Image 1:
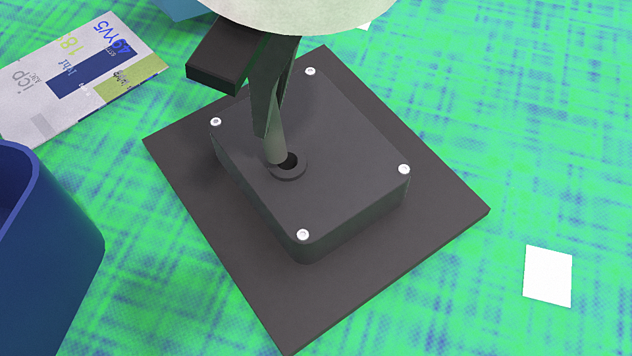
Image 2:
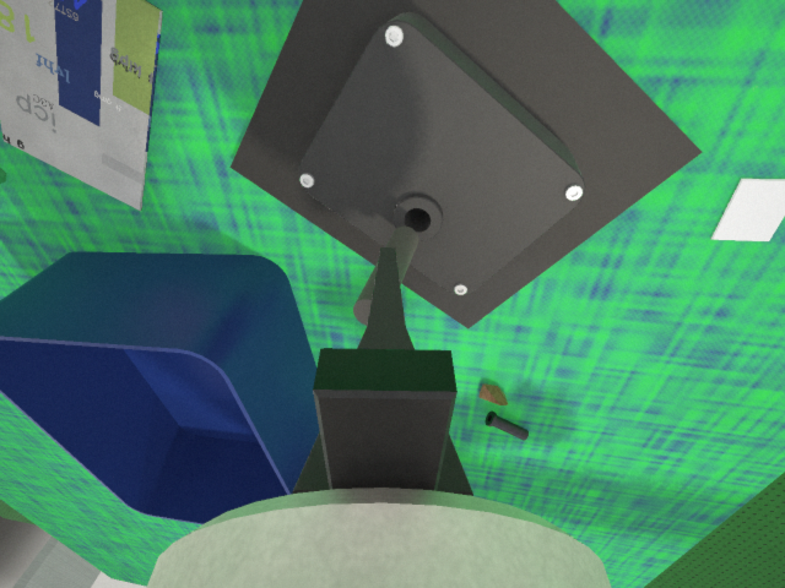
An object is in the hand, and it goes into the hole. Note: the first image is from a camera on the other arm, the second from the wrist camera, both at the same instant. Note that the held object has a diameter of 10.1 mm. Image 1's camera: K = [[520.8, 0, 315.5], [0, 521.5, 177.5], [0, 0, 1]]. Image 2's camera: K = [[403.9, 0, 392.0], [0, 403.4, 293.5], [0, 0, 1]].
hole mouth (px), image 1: (287, 160)
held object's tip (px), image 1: (276, 155)
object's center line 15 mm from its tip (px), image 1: (272, 134)
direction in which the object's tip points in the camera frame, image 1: [0.08, 0.58, 0.81]
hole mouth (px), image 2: (417, 220)
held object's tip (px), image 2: (405, 238)
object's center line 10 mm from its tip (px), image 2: (399, 251)
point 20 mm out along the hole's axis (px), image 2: (410, 248)
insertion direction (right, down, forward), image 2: [0.17, -0.63, 0.76]
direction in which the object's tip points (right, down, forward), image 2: [0.25, -0.58, 0.77]
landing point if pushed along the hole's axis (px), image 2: (408, 227)
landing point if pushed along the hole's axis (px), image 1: (278, 164)
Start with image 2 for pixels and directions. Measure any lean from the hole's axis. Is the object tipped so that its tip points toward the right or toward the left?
Its tip points toward the right.
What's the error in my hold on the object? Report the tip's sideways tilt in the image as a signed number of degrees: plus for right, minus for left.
5.0°
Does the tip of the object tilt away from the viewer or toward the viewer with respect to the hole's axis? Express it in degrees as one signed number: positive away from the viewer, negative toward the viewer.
1.3
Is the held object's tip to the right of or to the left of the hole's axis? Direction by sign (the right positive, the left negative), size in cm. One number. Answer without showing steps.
-0.25
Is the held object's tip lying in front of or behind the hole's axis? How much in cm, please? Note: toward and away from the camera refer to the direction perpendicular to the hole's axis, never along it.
0.41 cm behind
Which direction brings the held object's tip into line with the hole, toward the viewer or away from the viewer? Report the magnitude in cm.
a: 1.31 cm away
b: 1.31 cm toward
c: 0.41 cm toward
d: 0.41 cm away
c
